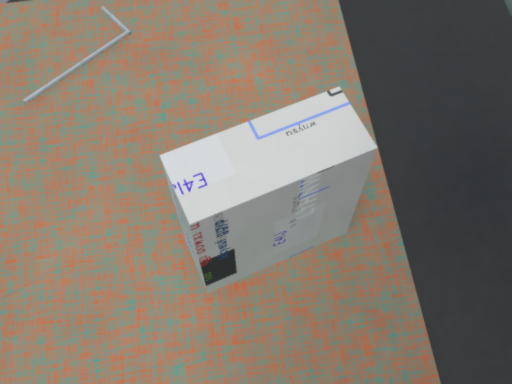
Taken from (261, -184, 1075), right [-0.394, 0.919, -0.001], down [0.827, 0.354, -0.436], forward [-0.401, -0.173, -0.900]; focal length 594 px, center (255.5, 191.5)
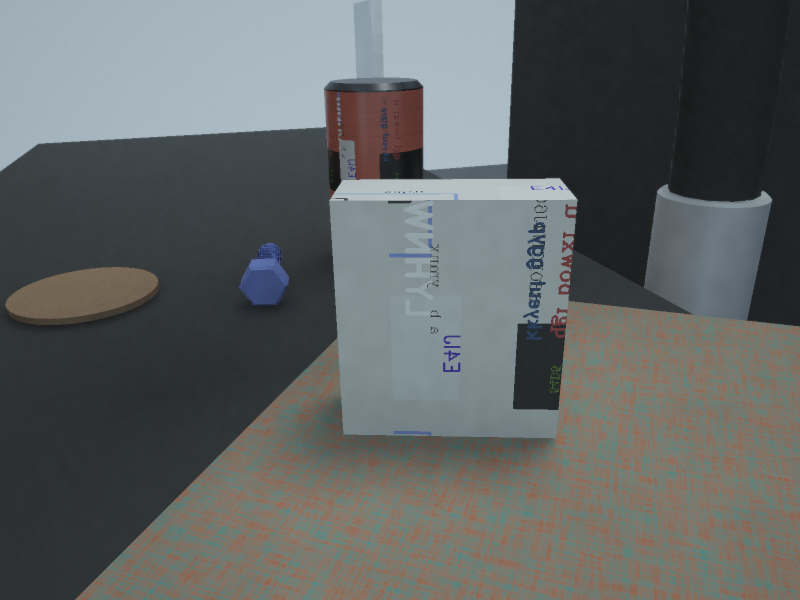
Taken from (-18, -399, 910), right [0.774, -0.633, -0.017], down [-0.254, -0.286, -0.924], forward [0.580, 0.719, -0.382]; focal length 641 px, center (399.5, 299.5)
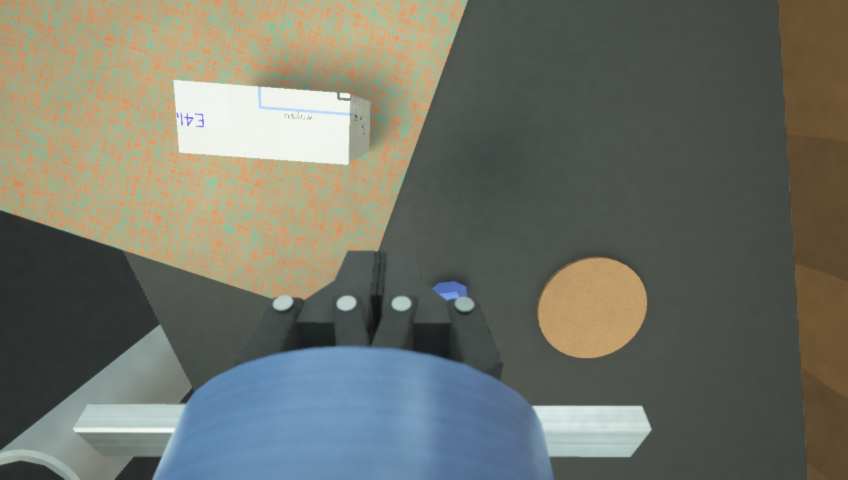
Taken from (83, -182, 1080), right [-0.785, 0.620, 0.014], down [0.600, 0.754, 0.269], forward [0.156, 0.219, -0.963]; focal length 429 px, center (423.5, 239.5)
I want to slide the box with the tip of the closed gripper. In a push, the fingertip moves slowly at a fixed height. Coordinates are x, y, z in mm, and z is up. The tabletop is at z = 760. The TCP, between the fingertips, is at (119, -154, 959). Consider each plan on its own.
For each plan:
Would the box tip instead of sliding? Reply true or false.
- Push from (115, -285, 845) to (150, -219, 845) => true
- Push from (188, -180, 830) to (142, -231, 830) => true
